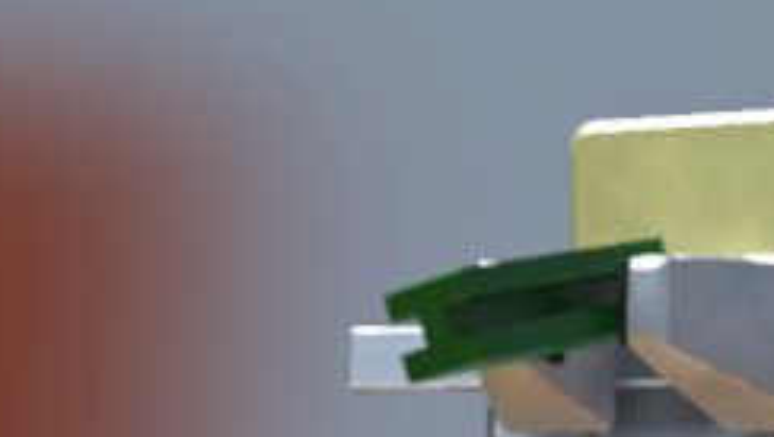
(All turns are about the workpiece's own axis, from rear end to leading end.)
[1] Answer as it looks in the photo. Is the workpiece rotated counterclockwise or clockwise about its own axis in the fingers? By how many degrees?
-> Counterclockwise, 15°

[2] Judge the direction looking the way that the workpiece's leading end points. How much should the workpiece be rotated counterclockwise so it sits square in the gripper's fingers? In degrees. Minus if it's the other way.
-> +15

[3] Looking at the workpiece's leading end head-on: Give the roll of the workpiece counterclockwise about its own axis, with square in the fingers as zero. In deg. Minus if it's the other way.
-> +15

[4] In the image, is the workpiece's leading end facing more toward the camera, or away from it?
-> Toward

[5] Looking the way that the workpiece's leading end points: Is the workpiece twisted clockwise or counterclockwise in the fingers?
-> Clockwise
